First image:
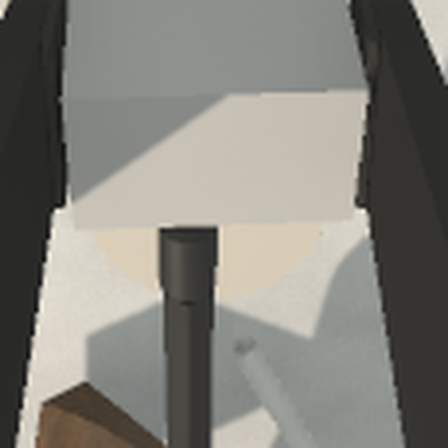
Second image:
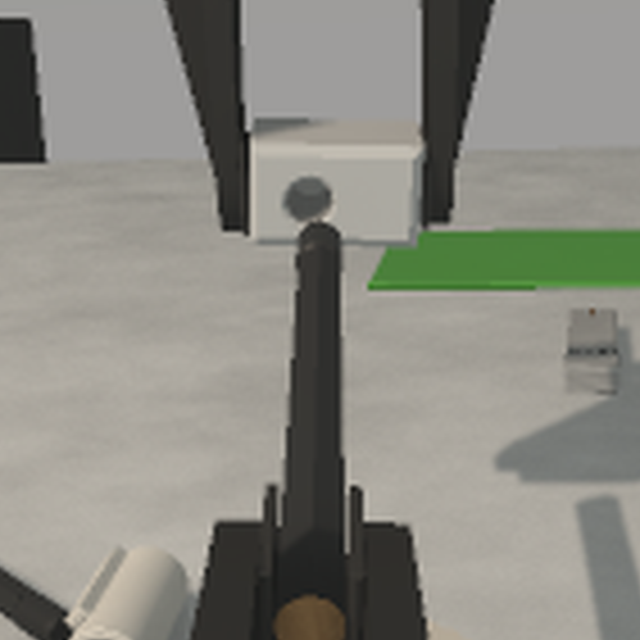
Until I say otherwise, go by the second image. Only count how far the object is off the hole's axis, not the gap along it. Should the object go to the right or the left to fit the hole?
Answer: It should go to the left.

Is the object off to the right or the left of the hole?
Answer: It's off to the right.

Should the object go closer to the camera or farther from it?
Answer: Closer

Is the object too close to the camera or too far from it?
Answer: Too far
